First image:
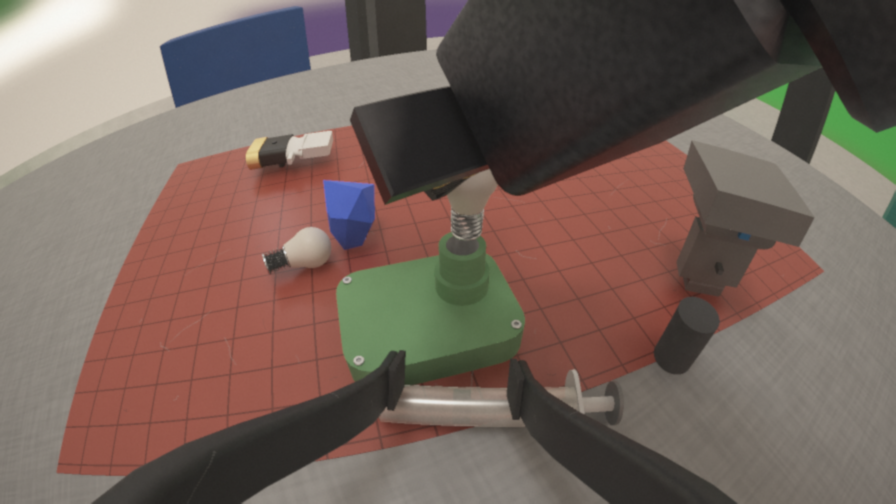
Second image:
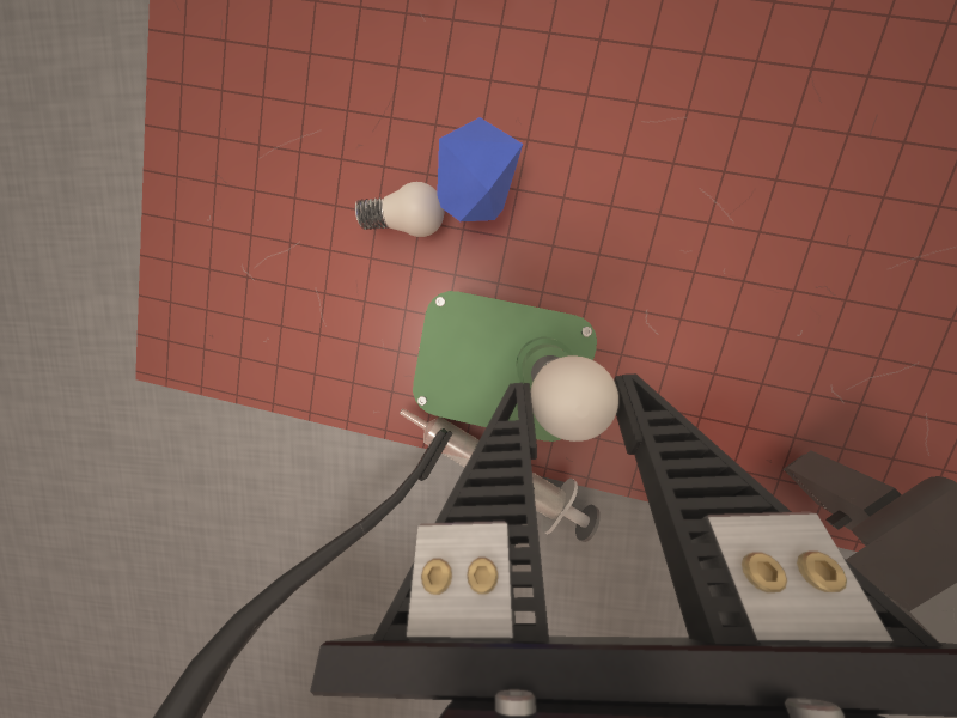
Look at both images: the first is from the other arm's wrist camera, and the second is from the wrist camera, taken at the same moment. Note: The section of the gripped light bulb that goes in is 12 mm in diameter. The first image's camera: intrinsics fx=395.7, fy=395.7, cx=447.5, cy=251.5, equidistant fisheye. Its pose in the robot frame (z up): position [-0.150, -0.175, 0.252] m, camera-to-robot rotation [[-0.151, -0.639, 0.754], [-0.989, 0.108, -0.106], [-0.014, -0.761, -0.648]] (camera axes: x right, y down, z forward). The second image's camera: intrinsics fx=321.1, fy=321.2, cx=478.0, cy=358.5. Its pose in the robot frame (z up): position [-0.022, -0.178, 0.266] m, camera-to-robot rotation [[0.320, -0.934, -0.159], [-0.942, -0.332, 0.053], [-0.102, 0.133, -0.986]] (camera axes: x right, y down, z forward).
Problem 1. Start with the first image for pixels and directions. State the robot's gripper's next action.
Shift the gripped light bulb 1.4 mm left and 1.3 mm toward the camera. Then guide it straight in.
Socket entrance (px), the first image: (462, 244)
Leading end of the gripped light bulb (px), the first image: (466, 231)
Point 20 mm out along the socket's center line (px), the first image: (462, 200)
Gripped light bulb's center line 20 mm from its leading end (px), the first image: (468, 185)
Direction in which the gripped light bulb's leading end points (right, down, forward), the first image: [-0.01, 0.74, 0.67]
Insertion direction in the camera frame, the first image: [0.01, 0.76, 0.65]
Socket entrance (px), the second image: (549, 373)
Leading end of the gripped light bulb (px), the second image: (557, 375)
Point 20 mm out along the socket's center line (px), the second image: (558, 386)
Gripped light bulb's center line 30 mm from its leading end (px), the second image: (576, 404)
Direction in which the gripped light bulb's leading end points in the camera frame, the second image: [0.10, -0.17, 0.98]
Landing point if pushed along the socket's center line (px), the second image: (555, 372)
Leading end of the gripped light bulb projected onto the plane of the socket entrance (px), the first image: (466, 242)
